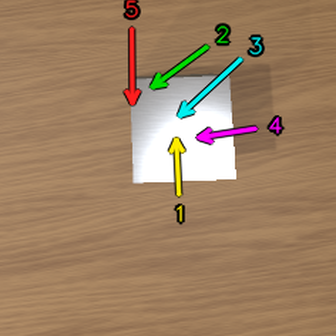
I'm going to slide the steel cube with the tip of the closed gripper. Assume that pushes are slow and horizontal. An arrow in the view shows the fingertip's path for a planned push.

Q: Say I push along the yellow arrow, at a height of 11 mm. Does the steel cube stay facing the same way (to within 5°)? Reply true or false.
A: true
